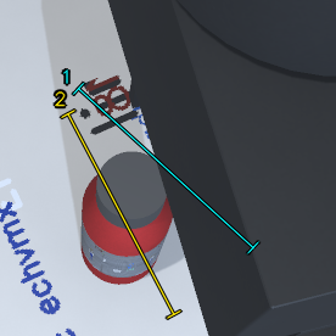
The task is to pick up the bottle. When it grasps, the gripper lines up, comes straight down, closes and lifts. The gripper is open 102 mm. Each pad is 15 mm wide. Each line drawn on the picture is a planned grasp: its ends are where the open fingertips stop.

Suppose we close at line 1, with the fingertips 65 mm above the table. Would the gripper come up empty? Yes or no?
Yes
